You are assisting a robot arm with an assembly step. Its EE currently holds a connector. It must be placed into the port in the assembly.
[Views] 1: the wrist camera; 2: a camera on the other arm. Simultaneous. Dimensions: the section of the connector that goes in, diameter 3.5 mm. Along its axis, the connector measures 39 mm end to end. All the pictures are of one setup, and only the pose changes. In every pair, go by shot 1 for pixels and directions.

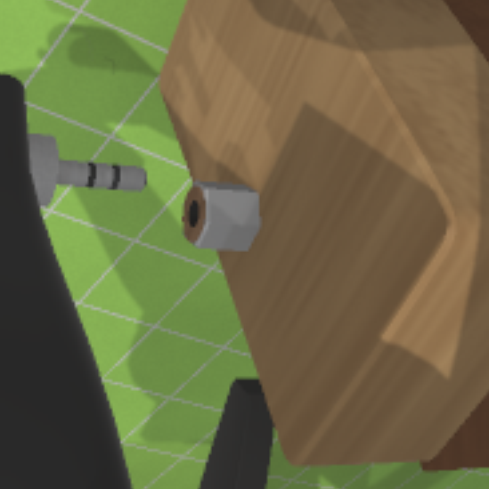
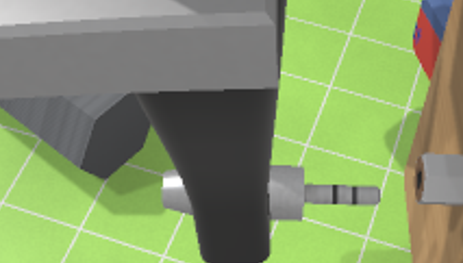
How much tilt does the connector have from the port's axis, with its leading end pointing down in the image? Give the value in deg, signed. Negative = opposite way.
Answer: 0

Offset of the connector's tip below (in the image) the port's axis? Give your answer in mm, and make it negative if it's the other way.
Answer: -4

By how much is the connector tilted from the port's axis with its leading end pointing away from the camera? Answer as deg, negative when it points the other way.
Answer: 0

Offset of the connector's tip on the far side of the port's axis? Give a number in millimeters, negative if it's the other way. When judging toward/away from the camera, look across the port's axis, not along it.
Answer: 4
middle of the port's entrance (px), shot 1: (193, 213)
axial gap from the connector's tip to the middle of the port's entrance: 6 mm

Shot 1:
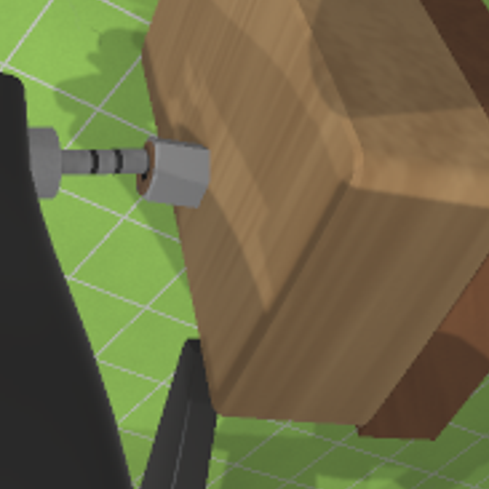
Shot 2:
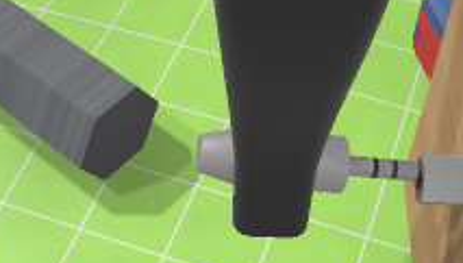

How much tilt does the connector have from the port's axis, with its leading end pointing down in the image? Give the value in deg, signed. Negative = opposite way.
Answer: -9

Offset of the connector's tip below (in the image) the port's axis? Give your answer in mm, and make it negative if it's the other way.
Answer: -1

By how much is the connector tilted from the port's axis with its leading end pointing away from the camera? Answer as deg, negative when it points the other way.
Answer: 5

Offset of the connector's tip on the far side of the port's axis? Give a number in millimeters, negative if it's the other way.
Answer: -1
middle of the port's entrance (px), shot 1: (145, 167)
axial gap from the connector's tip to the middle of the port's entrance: 0 mm

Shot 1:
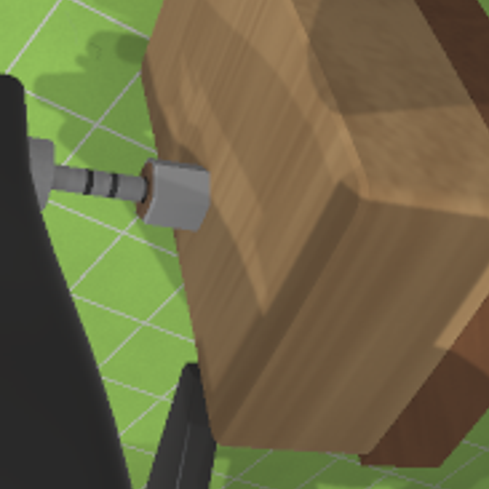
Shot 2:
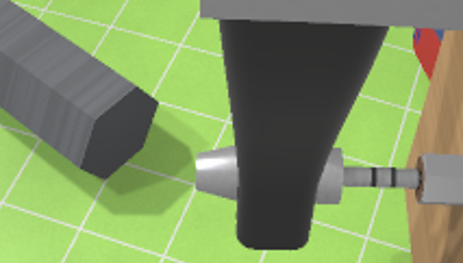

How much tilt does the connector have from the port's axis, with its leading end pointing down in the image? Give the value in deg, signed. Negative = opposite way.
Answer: 0

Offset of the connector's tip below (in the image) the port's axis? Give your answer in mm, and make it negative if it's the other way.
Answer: 0

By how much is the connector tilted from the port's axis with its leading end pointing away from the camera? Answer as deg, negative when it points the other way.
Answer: 0

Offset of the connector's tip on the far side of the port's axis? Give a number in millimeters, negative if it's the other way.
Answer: 0
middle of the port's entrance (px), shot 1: (144, 190)
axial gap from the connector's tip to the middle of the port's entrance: 0 mm

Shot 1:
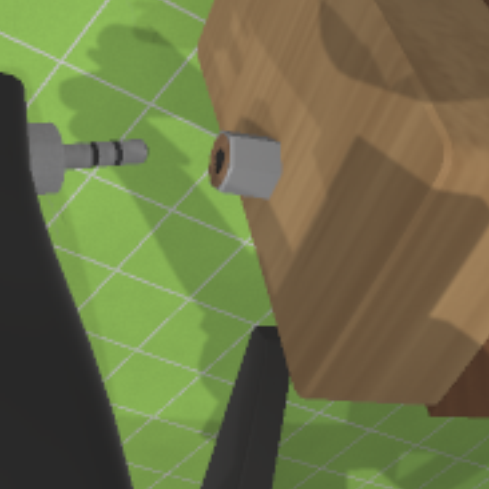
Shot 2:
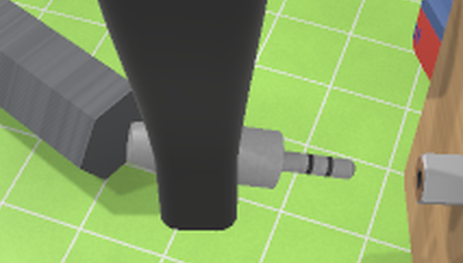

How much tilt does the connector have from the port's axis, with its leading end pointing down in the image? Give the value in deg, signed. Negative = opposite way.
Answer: -11

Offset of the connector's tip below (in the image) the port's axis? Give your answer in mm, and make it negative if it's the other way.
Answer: 0

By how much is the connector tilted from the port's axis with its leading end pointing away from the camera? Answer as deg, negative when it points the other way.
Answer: 8

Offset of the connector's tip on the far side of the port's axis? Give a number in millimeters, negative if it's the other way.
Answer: -1
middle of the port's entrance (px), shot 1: (219, 160)
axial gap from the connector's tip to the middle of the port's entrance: 12 mm

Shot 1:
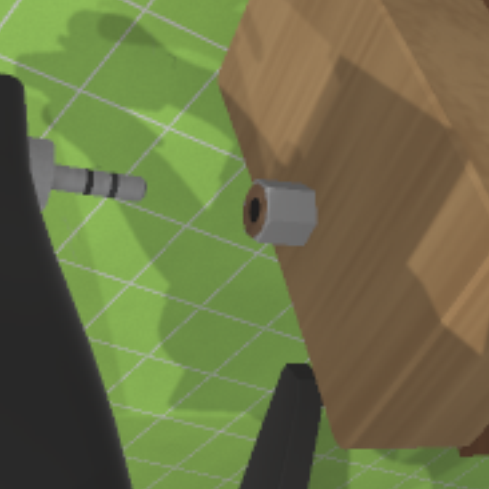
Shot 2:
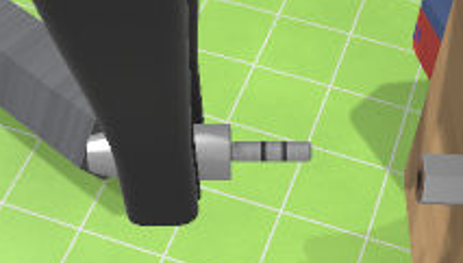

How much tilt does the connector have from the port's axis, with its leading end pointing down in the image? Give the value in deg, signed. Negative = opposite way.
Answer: 3

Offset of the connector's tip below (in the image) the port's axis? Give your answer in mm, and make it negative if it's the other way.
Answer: -1

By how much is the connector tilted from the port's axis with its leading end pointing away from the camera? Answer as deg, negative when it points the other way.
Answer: -3

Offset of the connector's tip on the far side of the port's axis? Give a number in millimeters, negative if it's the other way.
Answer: -4
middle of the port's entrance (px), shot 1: (254, 210)
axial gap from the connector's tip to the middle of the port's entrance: 19 mm

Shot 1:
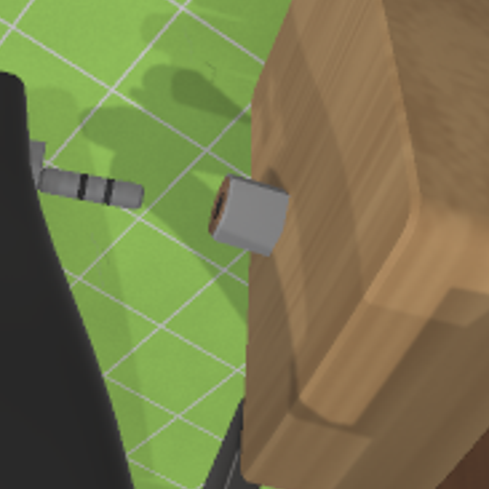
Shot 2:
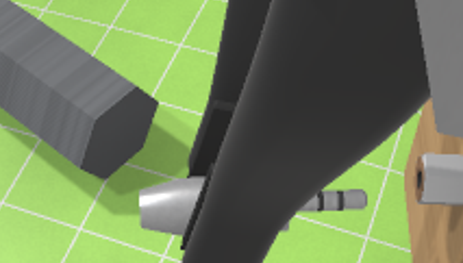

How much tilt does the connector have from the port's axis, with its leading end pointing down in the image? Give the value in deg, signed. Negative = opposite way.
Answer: -6

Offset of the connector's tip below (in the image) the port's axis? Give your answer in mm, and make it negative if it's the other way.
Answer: 2

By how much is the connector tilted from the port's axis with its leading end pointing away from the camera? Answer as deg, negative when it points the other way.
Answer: -3

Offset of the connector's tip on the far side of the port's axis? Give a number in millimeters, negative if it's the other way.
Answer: 3
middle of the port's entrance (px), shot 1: (219, 205)
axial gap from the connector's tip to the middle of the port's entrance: 10 mm
